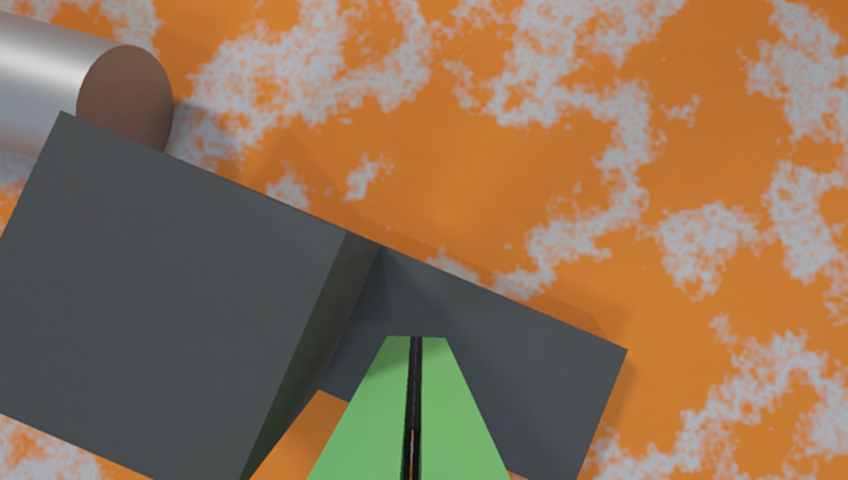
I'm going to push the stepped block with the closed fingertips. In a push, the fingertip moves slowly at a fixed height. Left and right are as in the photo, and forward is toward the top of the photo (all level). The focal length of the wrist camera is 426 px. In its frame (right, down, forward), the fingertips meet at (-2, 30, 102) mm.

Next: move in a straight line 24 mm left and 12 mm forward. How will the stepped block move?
It slides along with almost no turn.

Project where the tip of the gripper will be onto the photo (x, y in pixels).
(313, 313)
